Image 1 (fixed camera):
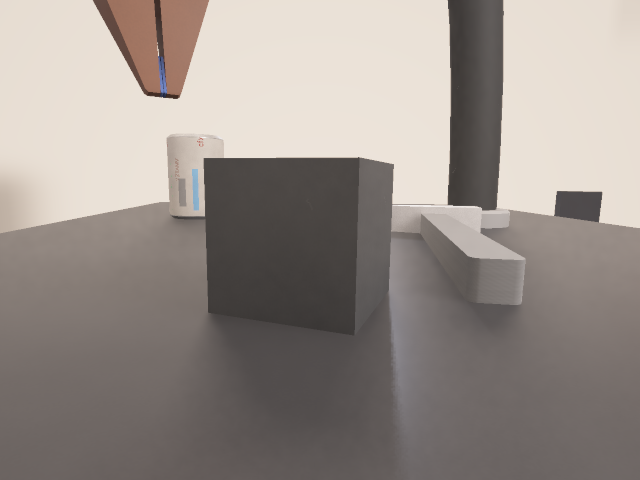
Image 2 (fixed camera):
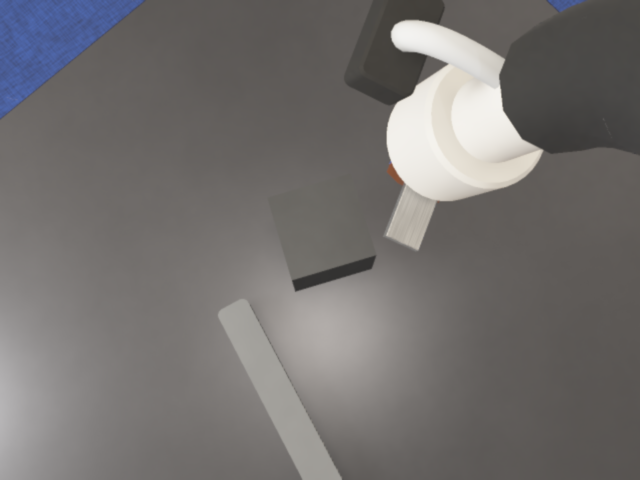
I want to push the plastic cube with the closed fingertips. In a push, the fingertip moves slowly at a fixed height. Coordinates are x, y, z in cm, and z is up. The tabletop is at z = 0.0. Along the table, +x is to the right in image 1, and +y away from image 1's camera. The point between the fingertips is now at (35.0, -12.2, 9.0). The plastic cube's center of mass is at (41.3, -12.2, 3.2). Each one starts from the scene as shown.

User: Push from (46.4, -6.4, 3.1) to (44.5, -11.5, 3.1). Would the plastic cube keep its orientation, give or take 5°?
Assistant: No.

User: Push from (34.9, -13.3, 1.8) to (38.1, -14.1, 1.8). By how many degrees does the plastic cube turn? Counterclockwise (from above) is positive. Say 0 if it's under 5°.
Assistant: 7

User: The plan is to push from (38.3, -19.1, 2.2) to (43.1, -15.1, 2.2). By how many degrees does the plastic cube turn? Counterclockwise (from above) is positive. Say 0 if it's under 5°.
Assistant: 42

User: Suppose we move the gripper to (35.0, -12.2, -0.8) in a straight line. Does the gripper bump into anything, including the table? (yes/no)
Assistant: yes

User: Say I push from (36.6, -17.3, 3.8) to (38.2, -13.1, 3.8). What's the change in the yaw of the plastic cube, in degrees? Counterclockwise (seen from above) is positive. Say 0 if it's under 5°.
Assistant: -31

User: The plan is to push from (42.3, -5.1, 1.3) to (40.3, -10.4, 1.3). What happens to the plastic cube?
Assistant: It slides, and turns counterclockwise by about 30° (seen from above).

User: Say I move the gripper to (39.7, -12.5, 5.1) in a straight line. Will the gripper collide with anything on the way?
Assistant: Yes.

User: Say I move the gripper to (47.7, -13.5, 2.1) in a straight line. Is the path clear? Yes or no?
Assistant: No

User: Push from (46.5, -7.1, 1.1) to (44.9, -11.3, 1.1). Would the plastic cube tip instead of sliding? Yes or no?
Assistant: No

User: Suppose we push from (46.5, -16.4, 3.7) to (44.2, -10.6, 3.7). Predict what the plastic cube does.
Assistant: It slides, and turns counterclockwise by about 30° (seen from above).
